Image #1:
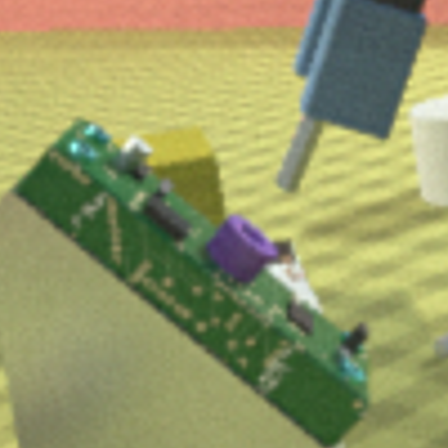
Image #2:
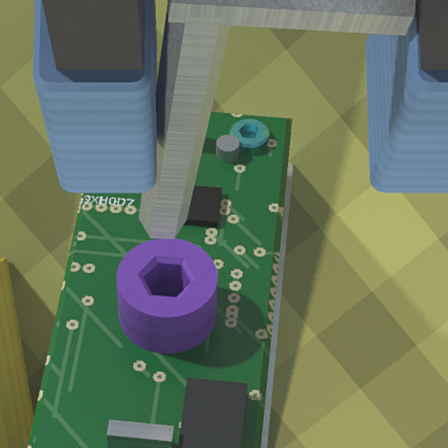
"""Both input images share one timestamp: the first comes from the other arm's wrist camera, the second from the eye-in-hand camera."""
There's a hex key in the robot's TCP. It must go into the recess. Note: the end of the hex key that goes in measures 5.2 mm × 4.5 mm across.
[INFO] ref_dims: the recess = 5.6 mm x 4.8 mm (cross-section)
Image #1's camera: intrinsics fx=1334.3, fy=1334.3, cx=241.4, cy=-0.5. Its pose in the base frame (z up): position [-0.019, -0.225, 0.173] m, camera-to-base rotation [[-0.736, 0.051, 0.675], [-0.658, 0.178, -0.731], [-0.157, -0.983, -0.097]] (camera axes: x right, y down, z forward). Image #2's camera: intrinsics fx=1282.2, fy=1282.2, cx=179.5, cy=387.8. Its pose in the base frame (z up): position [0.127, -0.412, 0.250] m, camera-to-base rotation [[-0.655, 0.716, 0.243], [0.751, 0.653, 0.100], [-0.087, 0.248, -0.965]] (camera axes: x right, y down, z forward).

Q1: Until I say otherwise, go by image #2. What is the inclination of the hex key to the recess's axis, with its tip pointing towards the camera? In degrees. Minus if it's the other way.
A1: -18
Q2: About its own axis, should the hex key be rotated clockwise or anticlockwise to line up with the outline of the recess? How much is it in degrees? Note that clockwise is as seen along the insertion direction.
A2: 7° clockwise
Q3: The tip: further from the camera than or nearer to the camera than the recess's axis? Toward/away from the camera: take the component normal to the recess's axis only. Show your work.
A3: Image #2: tip at (162,220), recess at (167,276)
Image #1: tip at (285,186), recess at (253,235)
Let g be the gap along the axis, d the offset away from image #2's camera, and s the offset to the right in image #2
s ≈ -0.4 mm
In image #2 it looks 6.1 mm out along the axis: 0.62 g + 0.78 d = 6.1
In image #1 it looks 10.9 mm out along the axis: 0.96 g + 0.07 d - 0.26 s = 10.9
Solving: g = 11.3 mm, d = -1.2 mm
=> Nearer
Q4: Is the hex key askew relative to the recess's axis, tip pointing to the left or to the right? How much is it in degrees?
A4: 4° left
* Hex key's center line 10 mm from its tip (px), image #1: (304,141)
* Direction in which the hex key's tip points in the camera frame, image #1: [-0.35, 0.90, 0.25]
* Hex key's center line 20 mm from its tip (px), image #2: (177,136)
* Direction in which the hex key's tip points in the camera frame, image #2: [-0.08, 0.26, 0.96]
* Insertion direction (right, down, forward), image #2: [0.00, 0.55, 0.83]
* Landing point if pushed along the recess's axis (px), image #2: (163,285)
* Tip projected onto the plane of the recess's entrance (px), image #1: (248,230)
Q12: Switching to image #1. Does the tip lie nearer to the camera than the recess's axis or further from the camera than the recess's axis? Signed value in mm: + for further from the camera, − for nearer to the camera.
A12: 0.1
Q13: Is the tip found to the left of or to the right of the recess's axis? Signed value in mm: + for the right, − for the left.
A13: -1.3
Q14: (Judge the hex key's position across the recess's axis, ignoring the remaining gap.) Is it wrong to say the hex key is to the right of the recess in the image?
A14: Yes
